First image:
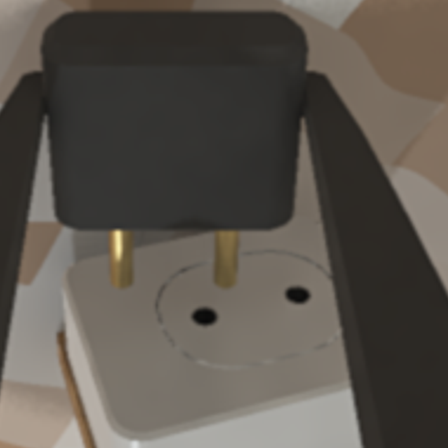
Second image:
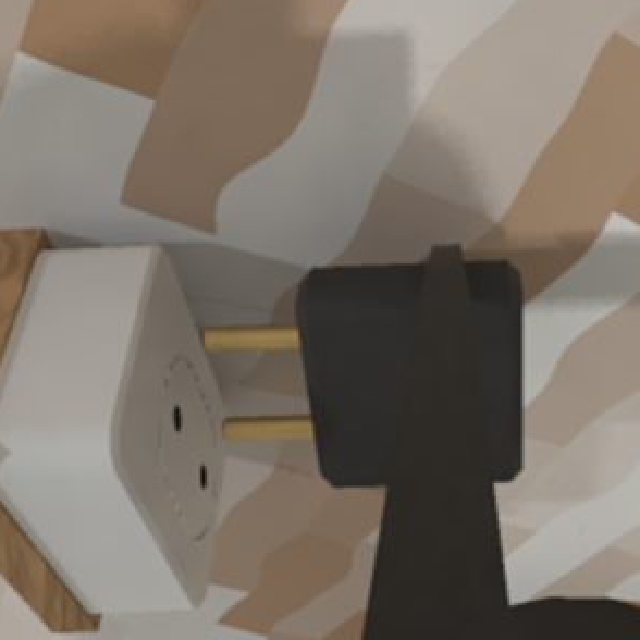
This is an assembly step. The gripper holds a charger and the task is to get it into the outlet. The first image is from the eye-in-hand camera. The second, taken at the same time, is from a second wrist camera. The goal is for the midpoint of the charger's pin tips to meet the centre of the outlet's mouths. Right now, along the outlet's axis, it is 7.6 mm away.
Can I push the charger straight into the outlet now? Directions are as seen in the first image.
Not yet. Twist the charger 17.6° counterclockwise, as seen from its tail end. Move the charger 14.7 mm right and 2.5 mm away from the camera. Then push it straight in.
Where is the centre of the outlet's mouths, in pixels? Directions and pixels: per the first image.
(251, 305)
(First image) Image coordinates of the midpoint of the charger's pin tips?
(173, 282)
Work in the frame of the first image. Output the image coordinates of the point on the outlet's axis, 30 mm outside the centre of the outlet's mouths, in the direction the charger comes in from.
(258, 179)
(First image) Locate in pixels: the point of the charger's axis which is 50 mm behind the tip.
(174, 49)
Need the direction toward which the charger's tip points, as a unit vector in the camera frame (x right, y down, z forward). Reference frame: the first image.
[0.00, 0.82, 0.57]
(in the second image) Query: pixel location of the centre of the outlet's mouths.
(191, 448)
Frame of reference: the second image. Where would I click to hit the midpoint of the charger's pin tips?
(215, 386)
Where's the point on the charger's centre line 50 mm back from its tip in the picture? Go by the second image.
(499, 375)
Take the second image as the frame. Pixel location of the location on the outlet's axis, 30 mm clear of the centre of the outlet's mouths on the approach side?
(351, 441)
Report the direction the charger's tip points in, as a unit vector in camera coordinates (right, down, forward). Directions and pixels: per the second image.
[-1.00, 0.04, 0.02]
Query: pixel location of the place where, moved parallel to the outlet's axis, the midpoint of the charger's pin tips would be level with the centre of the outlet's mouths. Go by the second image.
(171, 388)
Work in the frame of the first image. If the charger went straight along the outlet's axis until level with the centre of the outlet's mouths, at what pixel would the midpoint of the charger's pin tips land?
(173, 312)
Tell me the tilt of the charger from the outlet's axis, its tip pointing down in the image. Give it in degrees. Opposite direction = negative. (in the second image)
-0.8
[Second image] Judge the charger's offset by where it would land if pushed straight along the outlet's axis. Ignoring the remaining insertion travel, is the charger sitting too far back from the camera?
No.
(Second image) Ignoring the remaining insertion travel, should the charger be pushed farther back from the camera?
Yes.
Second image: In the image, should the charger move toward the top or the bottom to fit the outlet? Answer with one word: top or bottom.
bottom
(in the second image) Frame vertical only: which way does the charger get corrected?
Toward the bottom
